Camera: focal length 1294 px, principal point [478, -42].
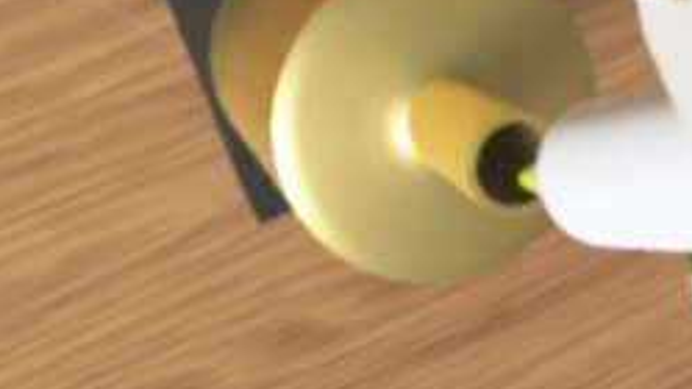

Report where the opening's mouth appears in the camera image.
[516, 164]

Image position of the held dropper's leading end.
[527, 178]

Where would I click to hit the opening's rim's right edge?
[556, 161]

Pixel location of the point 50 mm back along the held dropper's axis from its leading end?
[667, 165]

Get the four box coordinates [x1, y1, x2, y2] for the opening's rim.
[475, 121, 556, 207]

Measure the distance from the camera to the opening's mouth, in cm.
18.7 cm

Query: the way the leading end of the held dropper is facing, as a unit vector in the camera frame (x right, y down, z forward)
[-0.25, 0.19, 0.95]

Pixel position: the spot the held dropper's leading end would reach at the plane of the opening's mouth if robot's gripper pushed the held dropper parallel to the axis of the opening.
[517, 171]

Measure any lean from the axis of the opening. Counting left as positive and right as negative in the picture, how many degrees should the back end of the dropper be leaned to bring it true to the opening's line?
-3°

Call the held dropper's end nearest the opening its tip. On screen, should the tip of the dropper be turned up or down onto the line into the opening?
up

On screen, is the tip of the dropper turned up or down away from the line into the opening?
down

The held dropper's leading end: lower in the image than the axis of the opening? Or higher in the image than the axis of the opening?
Lower
